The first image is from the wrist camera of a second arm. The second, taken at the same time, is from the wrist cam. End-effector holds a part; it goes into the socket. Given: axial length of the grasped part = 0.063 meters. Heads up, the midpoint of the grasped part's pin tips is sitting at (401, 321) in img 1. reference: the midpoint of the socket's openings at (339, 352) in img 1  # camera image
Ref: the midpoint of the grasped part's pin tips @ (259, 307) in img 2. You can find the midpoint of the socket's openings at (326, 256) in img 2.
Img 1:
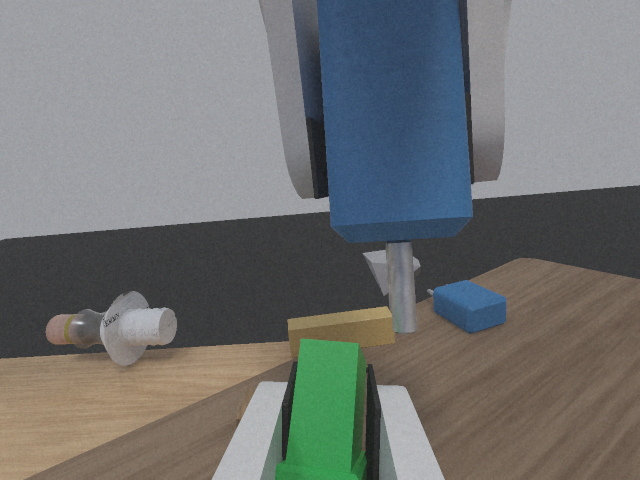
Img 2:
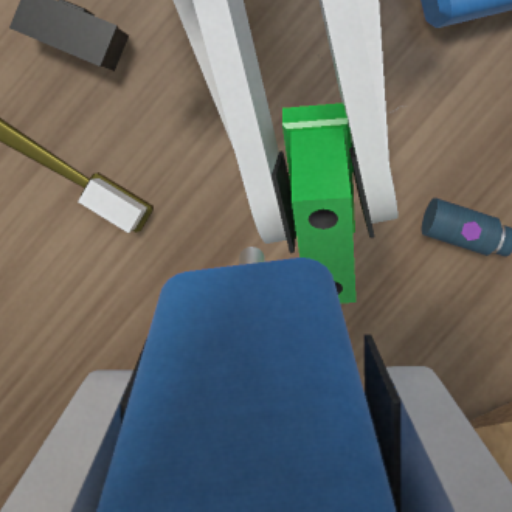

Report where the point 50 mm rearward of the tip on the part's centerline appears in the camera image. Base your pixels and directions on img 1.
(386, 80)
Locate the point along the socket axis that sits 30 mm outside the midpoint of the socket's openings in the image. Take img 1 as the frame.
(350, 216)
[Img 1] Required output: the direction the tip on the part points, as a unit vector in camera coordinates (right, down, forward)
[0.06, 1.00, -0.02]
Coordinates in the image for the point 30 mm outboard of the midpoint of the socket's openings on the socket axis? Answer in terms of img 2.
(338, 431)
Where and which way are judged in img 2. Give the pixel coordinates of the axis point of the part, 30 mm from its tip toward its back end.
(262, 442)
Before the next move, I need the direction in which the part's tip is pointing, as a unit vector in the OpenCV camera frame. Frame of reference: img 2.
[0.03, -0.27, 0.96]
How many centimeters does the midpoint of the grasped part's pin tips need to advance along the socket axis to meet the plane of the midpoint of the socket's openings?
0.76 cm
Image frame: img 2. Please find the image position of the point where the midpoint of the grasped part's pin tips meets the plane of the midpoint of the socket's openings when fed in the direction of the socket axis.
(261, 270)
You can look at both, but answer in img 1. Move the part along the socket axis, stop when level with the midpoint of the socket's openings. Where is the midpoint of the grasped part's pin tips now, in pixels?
(401, 359)
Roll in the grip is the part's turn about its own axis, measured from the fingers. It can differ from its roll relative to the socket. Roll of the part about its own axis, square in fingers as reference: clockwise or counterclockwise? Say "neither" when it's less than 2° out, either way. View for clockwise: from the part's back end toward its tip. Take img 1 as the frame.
counterclockwise
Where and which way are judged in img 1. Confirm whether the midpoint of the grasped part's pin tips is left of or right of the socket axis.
right
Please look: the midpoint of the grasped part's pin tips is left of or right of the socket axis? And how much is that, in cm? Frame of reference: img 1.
right, 1.22 cm
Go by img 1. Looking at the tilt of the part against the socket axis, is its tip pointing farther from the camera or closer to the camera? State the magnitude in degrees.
farther, 23.5°
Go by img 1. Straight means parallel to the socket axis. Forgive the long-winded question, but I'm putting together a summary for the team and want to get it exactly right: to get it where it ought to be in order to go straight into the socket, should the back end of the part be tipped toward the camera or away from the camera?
Away
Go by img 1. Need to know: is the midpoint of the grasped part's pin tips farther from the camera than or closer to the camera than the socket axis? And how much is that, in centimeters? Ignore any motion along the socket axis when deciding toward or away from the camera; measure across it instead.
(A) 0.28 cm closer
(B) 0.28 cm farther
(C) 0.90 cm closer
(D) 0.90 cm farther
B
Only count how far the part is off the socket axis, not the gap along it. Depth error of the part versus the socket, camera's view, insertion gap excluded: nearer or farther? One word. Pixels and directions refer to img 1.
farther
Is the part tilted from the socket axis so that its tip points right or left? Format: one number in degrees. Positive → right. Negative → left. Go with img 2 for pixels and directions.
-3.5
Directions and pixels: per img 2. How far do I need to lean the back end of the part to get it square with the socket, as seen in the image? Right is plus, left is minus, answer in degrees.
-3.5°
